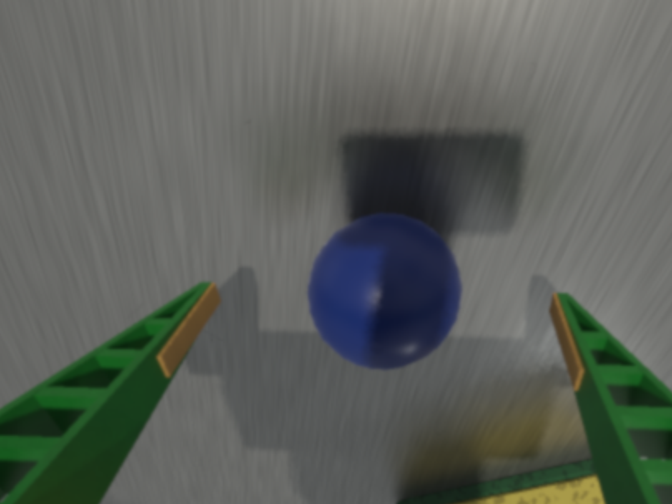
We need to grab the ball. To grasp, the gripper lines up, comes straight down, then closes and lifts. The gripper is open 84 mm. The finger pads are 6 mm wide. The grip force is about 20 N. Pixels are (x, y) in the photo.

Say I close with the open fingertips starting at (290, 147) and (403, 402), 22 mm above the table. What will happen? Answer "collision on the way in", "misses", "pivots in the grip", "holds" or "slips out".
holds
